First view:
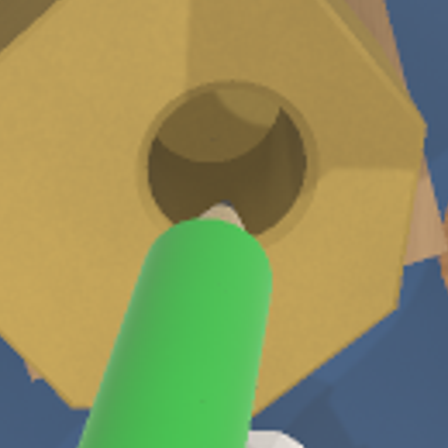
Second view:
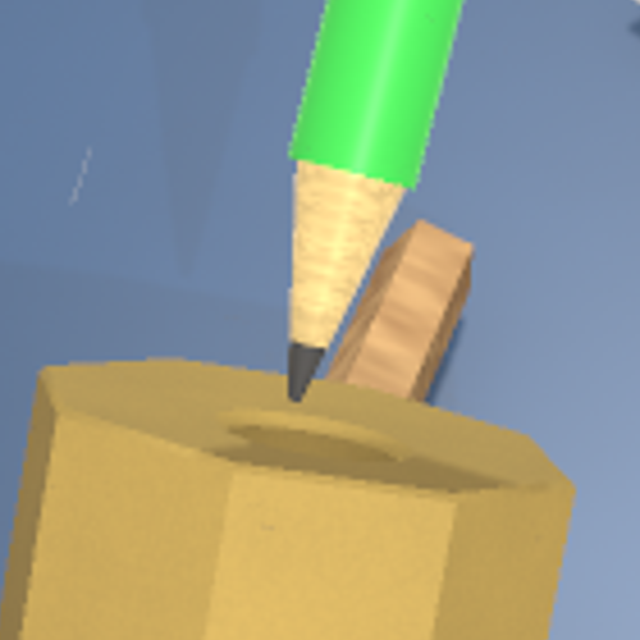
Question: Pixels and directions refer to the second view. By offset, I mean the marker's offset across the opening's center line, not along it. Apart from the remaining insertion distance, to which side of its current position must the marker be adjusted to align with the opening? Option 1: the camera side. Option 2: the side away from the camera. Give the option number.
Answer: 1
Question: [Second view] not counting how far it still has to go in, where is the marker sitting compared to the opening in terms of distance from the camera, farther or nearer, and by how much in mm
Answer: farther, 1.8 mm
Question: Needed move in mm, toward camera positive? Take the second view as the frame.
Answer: 1.8 mm
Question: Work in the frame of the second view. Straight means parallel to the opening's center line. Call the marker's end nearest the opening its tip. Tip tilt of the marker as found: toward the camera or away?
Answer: As found, the tip is tilted 7° toward the camera.
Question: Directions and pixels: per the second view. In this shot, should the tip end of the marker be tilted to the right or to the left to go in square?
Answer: It should be tilted to the right.
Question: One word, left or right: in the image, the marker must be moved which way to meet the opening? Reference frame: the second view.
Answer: right
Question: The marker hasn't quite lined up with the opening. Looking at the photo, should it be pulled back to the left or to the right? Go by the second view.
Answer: It should be pulled back to the right.
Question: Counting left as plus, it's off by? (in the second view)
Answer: 2.6 mm
